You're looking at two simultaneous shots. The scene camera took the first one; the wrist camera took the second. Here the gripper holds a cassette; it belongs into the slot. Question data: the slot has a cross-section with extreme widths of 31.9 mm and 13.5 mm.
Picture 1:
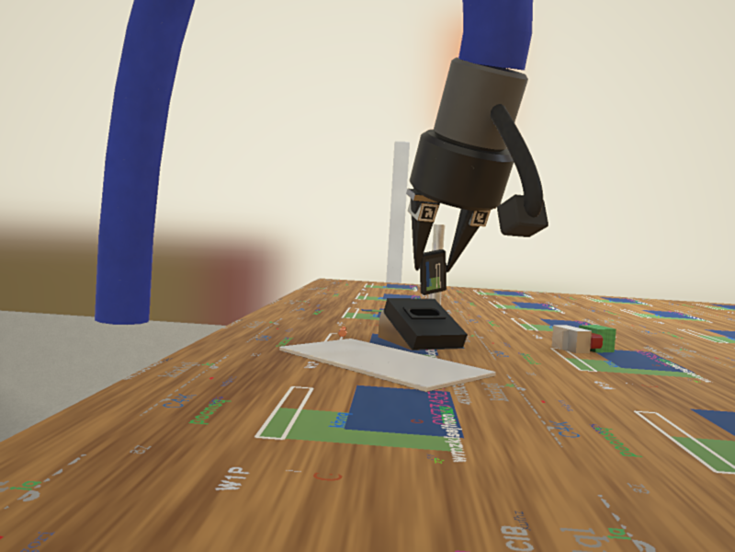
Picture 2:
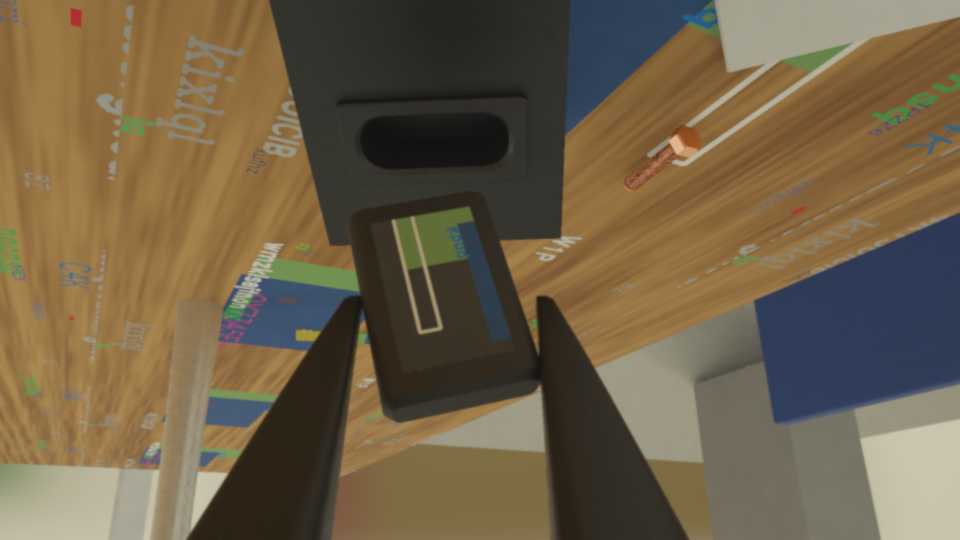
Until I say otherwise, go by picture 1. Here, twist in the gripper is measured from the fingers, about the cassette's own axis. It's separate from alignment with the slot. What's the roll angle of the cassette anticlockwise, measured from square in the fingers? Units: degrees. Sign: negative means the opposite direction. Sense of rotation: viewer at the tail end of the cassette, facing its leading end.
-1
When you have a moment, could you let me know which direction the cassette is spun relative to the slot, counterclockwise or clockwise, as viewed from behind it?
Clockwise
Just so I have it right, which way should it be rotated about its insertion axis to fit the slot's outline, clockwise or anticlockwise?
Anticlockwise
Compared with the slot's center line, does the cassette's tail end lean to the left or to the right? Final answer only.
left
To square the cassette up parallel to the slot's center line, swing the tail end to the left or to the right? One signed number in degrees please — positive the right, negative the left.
17
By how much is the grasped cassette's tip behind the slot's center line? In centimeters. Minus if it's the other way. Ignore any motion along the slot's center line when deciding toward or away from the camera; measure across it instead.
0.06
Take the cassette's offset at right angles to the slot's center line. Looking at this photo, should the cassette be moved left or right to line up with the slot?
It should be moved left.
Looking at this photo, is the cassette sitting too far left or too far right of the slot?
It's sitting too far right.
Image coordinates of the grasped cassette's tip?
(433, 292)
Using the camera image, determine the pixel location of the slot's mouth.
(424, 311)
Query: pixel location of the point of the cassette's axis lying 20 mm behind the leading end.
(433, 272)
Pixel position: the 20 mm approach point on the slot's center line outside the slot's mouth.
(430, 294)
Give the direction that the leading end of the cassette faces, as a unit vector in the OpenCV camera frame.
[0.06, 0.93, 0.36]
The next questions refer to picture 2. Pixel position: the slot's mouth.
(434, 145)
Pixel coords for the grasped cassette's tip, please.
(416, 210)
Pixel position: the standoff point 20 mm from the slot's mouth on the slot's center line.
(430, 204)
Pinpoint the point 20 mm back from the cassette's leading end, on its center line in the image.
(438, 294)
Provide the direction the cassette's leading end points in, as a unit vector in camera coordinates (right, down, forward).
[-0.24, -0.78, 0.57]
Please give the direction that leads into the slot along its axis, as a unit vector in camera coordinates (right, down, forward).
[0.00, -0.70, 0.72]
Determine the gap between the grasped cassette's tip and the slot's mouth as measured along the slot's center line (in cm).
2.28
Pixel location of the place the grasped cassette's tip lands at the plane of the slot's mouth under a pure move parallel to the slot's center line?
(422, 141)
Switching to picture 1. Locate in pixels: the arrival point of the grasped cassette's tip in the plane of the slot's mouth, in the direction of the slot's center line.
(427, 312)
